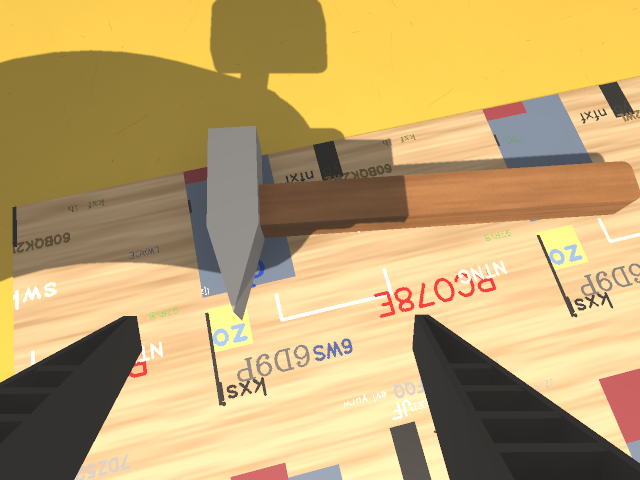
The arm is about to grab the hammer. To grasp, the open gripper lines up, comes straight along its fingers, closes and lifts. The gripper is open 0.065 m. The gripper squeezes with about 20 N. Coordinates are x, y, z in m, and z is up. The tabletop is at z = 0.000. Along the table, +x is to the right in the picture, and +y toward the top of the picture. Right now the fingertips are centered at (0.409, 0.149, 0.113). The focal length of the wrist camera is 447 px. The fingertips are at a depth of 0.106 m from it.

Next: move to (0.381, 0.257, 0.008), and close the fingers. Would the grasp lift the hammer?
Yes

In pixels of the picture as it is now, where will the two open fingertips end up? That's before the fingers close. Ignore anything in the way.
(188, 156) and (308, 156)
